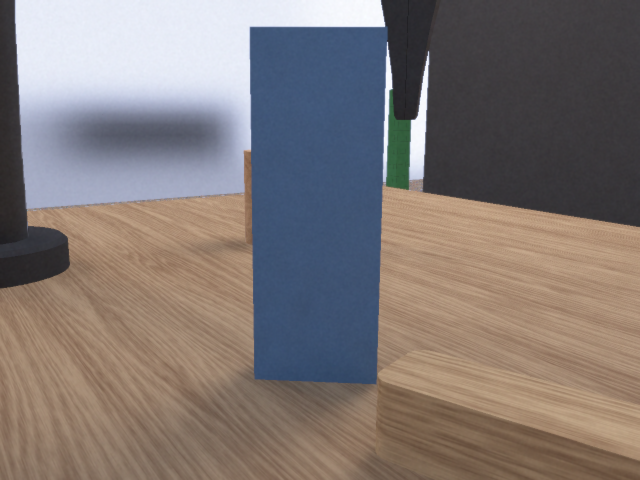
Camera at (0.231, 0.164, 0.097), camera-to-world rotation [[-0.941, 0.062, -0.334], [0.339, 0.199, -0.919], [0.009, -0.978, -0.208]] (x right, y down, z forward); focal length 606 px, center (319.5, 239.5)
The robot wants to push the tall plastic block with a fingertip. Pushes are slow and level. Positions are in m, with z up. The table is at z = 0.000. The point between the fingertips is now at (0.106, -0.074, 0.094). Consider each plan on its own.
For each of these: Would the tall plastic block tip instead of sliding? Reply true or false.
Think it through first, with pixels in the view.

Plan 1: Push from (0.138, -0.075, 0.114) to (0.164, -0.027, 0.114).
Center of mass: (318, 211)
Path: (336, 69) to (314, 58)
The push is 0.114 m up, and the edge of the base is 0.009 m past the center of mass.
Tipping takes table friction over about 0.1, and most tables have more.
Answer: true

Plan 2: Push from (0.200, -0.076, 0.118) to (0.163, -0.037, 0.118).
Center of mass: (318, 211)
Path: (180, 52) to (309, 47)
The push is 0.118 m up, and the edge of the base is 0.019 m past the center of mass.
Tipping takes table friction over about 0.2, and most tables have more.
Answer: true
